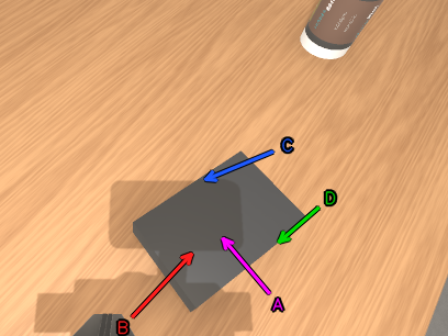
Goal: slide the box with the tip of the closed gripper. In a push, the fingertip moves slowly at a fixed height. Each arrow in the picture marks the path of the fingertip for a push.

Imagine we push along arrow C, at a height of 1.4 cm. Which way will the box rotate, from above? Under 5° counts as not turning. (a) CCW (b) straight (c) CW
a
